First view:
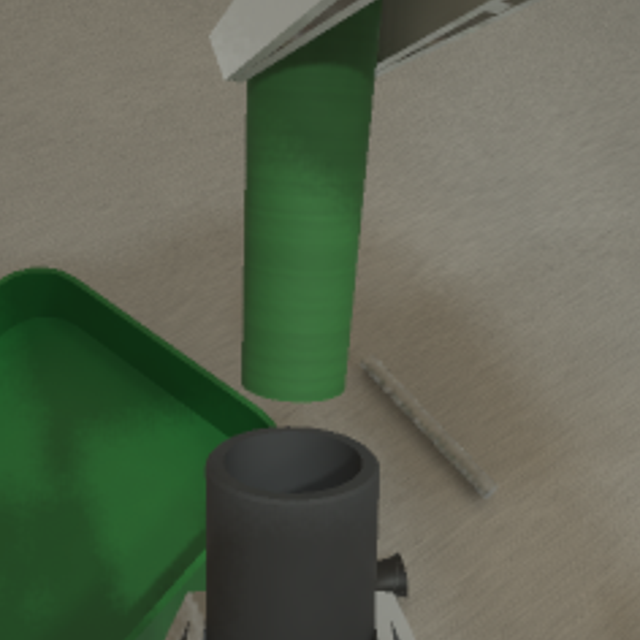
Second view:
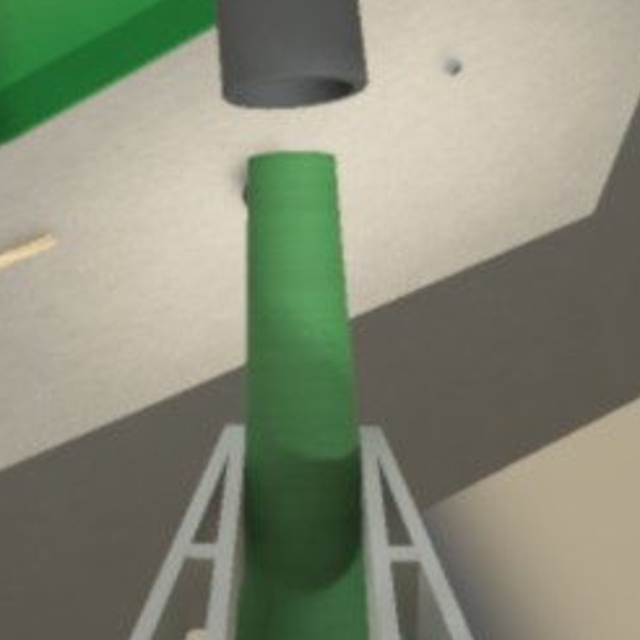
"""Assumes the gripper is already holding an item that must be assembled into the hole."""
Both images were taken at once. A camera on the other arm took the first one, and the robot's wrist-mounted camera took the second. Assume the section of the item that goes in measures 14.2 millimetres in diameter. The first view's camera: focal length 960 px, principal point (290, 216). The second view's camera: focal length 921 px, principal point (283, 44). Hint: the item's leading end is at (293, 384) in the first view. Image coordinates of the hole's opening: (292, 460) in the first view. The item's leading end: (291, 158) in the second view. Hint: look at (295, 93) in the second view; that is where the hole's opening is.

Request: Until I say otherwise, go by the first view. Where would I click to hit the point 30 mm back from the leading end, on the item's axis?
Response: (309, 108)

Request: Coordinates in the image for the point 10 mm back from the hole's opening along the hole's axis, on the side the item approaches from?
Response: (294, 372)

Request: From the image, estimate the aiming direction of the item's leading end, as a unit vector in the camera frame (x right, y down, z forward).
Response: [-0.05, 0.99, 0.15]

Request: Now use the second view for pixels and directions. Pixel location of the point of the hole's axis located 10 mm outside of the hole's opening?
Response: (303, 171)

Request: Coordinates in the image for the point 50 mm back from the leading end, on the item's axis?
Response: (306, 600)

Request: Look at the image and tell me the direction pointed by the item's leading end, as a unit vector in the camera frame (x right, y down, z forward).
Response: [-0.03, -0.96, 0.28]

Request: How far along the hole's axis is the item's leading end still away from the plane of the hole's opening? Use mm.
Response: 8 mm

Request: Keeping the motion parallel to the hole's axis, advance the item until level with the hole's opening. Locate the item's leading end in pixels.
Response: (285, 97)

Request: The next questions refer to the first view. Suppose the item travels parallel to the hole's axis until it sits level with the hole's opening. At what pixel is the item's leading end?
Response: (292, 452)

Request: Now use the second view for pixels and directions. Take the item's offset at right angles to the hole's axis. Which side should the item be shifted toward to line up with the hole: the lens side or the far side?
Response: the lens side

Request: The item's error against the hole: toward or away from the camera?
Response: Away

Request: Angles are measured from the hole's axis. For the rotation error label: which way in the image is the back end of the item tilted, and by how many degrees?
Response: Left, 3°

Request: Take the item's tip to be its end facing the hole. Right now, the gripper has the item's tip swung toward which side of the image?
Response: Right

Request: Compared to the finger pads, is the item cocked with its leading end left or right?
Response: left
